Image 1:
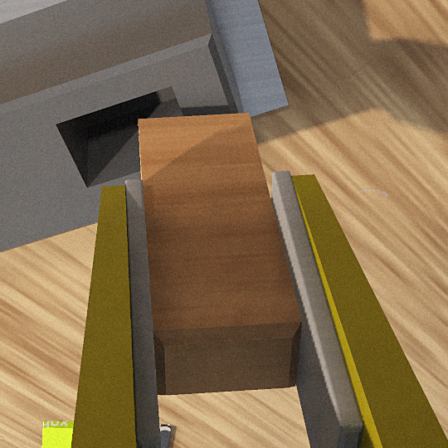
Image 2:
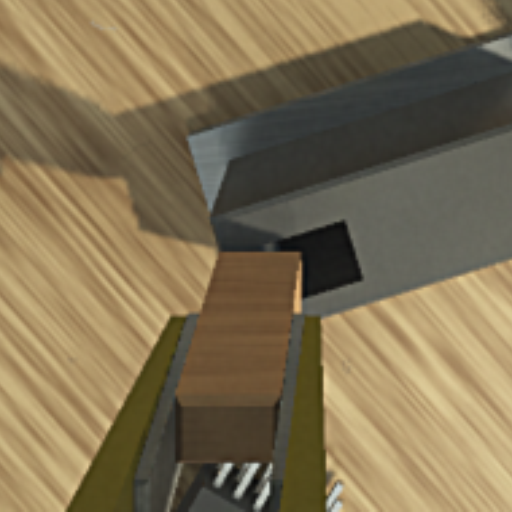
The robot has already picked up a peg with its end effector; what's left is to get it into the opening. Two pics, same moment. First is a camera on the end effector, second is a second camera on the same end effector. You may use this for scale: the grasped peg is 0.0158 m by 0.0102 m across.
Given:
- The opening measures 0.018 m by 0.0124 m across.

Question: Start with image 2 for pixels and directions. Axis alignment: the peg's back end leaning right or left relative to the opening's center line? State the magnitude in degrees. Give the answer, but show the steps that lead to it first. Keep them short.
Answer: Tip at [260, 275]
30 mm back along its center line: [239, 373]
If it were straight, that would be at [239, 373]
The difference has a component of 0.0 px left
At about 6.16 px/mm, that's 0.0 / 6.16 = 0.0 mm
Its back end leans asin(0.0 / 30) = 0° that way
So: 0 degrees

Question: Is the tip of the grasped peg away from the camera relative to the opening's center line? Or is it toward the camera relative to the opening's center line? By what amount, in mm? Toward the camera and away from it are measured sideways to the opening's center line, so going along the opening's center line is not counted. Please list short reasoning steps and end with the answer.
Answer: Image 2: tip at [260, 275], opening at [310, 263]
Image 1: tip at [193, 141], opening at [127, 138]
Let g be the gap along the axis, d the offset away from image 2's camera, and s the offset to the right in image 2
s ≈ -9.3 mm
In image 2 it looks 3.0 mm out along the axis: 0.46 g + 0.89 d + 0.04 s = 3.0
In image 1 it looks 0.8 mm out along the axis: 0.55 g - 0.83 d - 0.13 s = 0.8
Solving: g = 2.8 mm, d = 2.3 mm
So: away, 2.3 mm

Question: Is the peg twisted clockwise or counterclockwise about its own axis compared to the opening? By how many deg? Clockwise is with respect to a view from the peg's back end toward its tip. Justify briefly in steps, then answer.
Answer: Across its tip, its midline runs from [225, 275] to [295, 275]
Matched to the opening, that would run from [227, 285] to [294, 264]
So it's rolled about 17° clockwise
So: clockwise, 17 degrees

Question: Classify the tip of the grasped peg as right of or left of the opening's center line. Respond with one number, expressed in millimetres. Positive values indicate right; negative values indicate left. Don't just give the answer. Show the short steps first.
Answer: Tip at [260, 275], opening at [310, 263]
Gap along the axis ≈ 2.8 mm
Pushed straight in, it lands at [262, 267]
Its miss has a component of 47.3 px left
Scale that way ≈ 5.09 px/mm
Offset = 47.3 / 5.09 = 9.3 mm
So: -9.3
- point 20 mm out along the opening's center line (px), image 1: [132, 222]
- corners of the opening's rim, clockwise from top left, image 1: [55, 124], [171, 86], [197, 153], [87, 187]
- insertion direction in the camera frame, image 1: [-0.05, -0.62, 0.78]
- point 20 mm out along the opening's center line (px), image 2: [304, 322]
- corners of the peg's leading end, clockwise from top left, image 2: [225, 254], [295, 254], [295, 295], [225, 295]
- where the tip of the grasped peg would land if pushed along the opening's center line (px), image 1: [191, 131]

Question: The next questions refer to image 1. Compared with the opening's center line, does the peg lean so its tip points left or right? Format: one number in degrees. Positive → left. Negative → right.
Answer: 0
